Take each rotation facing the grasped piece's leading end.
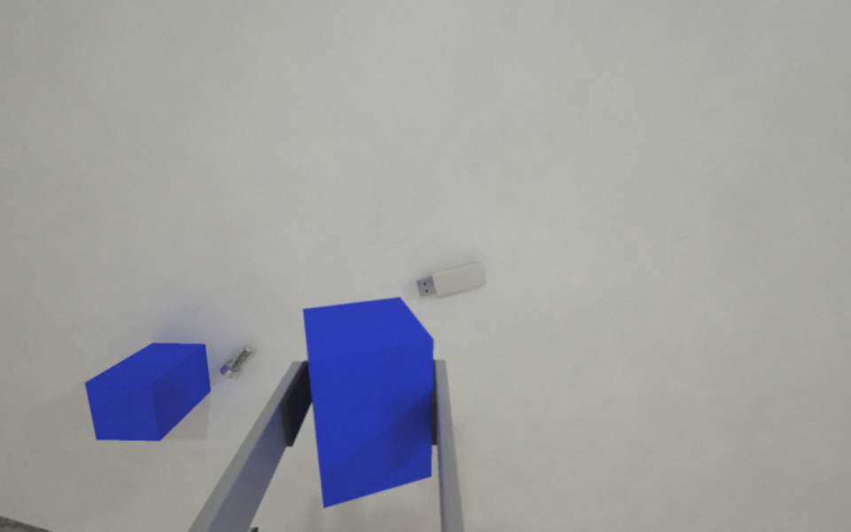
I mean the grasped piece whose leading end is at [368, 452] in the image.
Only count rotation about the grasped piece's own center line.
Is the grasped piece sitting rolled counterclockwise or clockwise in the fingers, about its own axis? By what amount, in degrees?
clockwise, 19 deg
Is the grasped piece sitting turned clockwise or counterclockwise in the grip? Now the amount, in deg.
clockwise, 19 deg
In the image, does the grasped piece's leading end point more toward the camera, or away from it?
away
